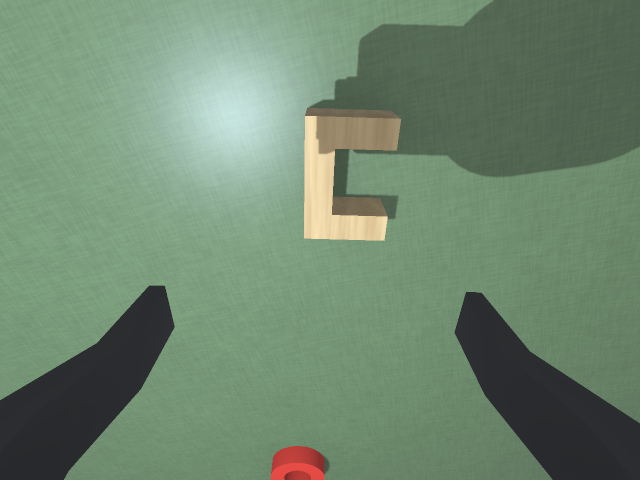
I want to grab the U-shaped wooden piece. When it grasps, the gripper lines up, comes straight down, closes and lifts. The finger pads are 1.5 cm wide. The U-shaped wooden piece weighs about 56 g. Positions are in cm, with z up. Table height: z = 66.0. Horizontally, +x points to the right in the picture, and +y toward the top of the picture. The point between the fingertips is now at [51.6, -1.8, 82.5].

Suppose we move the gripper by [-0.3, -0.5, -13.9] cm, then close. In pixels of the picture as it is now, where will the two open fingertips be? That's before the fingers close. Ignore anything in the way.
[251, 171] and [376, 174]

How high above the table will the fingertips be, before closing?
2.5 cm

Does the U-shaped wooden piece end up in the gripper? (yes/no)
yes

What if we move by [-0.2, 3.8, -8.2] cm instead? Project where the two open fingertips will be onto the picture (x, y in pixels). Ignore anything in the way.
[222, 116] and [405, 121]

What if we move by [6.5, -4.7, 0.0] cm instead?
[390, 416] and [623, 420]

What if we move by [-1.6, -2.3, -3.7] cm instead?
[179, 291] and [377, 295]

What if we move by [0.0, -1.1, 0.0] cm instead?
[178, 336] and [452, 342]

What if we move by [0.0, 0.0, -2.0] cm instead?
[194, 267] and [437, 272]

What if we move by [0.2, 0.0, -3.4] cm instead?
[211, 246] and [431, 251]
